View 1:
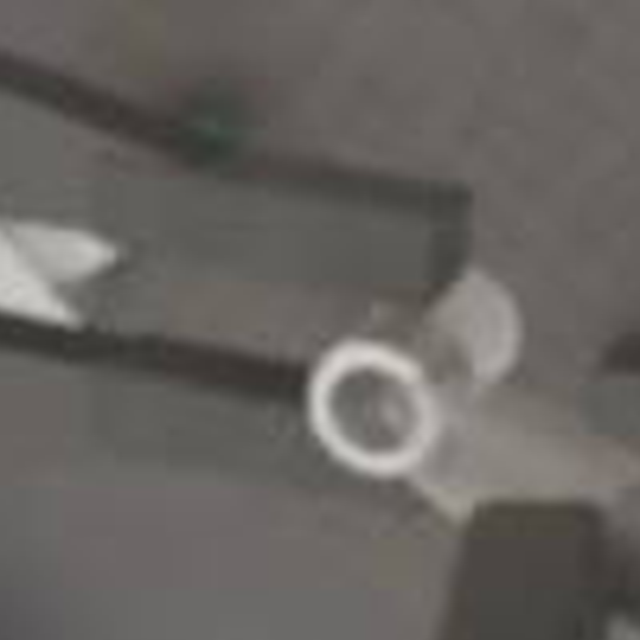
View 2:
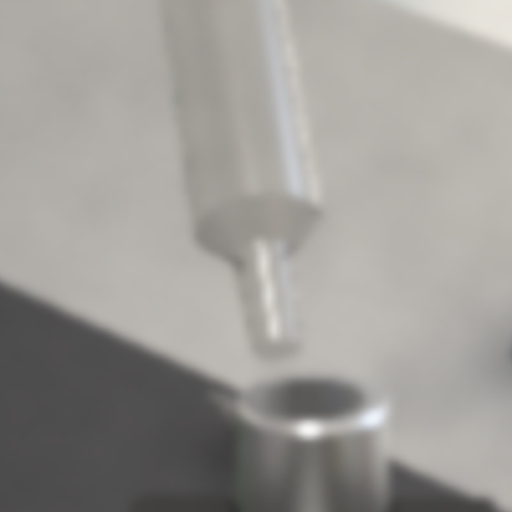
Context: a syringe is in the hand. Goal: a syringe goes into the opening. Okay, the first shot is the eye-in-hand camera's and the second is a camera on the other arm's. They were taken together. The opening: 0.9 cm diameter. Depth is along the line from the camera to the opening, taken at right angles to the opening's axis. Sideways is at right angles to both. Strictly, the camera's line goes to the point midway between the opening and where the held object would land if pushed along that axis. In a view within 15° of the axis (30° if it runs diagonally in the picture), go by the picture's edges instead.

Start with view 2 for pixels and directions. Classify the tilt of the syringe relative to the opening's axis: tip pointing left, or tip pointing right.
Right
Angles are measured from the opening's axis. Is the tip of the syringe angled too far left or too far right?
Too far right
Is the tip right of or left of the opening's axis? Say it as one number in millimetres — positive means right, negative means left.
-2.9
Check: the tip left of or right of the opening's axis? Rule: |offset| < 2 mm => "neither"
Left
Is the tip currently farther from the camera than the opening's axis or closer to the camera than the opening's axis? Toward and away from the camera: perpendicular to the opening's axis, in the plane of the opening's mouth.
Farther
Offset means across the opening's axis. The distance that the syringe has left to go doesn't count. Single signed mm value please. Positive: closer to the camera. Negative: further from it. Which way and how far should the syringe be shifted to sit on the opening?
4.0
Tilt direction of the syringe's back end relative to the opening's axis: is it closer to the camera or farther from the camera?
Farther
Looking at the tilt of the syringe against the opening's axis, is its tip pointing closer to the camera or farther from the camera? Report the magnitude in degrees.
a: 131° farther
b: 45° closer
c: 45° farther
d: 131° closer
b
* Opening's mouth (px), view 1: (372, 411)
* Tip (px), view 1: (402, 400)
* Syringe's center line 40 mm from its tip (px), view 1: (627, 539)
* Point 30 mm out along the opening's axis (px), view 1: (227, 554)
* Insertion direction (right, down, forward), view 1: [0.29, -0.36, 0.88]
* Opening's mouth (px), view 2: (312, 398)
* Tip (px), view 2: (277, 350)
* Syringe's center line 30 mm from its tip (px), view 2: (228, 52)
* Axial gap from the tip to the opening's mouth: 2.8 mm
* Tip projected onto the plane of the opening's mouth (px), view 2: (277, 380)
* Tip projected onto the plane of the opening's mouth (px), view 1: (414, 389)
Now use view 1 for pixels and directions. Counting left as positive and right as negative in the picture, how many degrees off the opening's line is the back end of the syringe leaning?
-28°
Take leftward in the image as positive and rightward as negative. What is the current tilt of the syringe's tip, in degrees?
28°
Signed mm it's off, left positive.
-1.3 mm
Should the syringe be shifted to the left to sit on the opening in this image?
Yes
